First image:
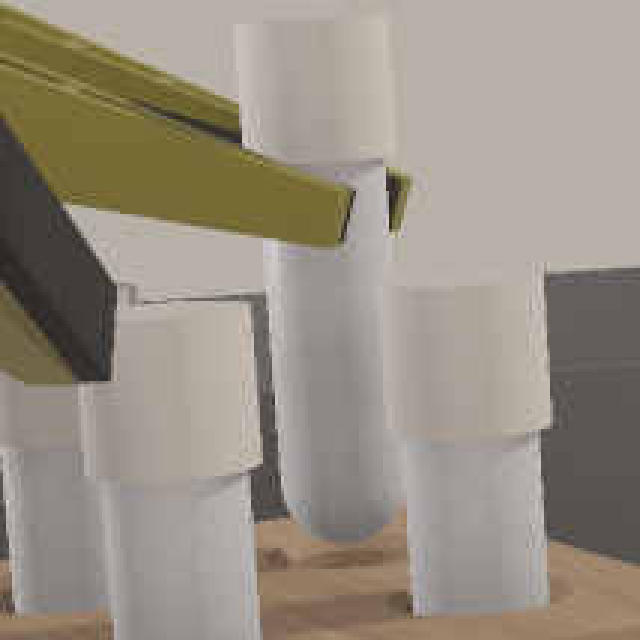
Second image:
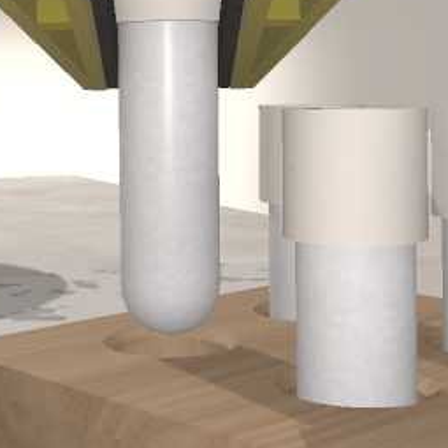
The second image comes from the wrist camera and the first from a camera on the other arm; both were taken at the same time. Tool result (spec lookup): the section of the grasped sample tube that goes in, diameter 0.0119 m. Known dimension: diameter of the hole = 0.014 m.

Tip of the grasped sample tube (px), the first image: (348, 540)
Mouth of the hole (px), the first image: (350, 551)
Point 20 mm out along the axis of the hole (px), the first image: (336, 346)
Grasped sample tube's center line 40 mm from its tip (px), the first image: (318, 125)
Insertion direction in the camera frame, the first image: [0.05, 0.99, 0.14]
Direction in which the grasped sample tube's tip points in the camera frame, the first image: [0.06, 0.99, 0.14]
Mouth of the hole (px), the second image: (170, 340)
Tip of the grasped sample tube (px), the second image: (170, 332)
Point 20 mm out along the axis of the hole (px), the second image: (169, 173)
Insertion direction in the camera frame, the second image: [0.01, 1.00, 0.01]
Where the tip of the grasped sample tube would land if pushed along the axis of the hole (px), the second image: (170, 341)
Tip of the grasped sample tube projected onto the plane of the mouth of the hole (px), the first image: (348, 551)
